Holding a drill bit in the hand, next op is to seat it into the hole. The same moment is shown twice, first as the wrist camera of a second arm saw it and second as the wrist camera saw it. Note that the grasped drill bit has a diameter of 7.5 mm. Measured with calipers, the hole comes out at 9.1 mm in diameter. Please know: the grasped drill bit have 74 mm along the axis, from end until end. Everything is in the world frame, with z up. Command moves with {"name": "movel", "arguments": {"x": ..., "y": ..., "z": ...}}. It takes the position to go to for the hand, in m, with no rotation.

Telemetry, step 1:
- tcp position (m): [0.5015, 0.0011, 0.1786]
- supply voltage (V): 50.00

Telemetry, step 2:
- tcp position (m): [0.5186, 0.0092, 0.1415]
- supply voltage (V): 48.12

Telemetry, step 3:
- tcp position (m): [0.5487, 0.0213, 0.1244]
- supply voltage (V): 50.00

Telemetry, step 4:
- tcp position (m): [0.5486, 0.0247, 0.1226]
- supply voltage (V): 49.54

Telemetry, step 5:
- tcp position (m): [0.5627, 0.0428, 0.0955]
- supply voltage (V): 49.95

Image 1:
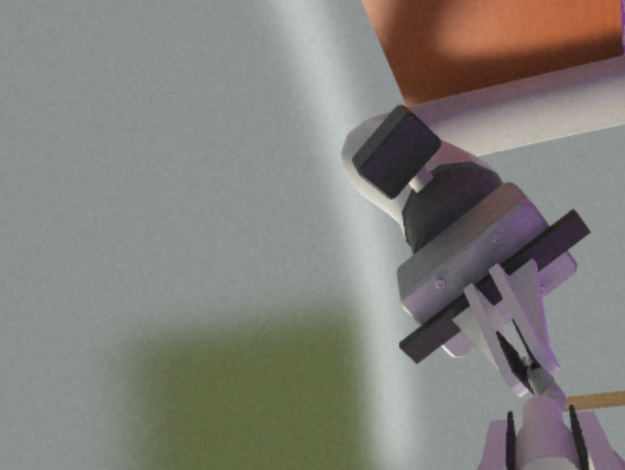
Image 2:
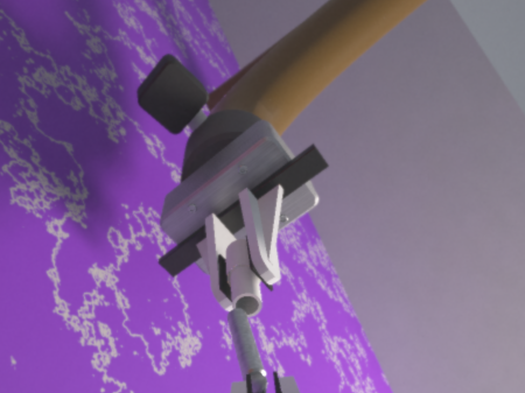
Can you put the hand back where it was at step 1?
{"name": "movel", "arguments": {"x": 0.5015, "y": 0.0011, "z": 0.1786}}
